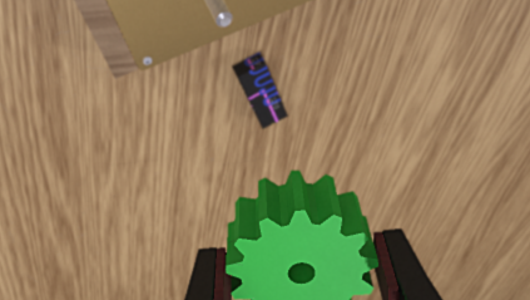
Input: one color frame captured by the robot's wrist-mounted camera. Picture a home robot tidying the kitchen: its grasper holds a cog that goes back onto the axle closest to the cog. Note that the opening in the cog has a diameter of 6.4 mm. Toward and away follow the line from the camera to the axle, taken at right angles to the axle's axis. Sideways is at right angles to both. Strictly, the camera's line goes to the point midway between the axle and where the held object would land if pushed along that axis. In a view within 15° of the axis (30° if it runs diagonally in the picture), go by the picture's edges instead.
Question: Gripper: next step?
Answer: Swing the cog's back end 11° right and 24° away from the camera, pivoting on its leading end. Shift the cog 9.1 mm right and 4.3 mm away from the camera. Then guide it straight on.
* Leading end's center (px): (296,229)
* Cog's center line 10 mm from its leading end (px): (299,253)
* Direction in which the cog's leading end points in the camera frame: [0.03, -0.54, 0.84]
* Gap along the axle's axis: 89.4 mm
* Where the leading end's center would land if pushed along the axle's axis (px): (197,25)
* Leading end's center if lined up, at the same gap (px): (332,221)
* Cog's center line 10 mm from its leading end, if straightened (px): (311,260)
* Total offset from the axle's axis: 10.1 mm
